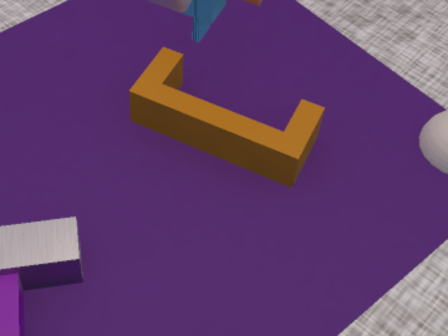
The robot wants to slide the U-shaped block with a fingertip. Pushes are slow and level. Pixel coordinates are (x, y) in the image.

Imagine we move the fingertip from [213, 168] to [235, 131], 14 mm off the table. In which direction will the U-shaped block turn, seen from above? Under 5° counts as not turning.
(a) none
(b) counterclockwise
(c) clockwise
b
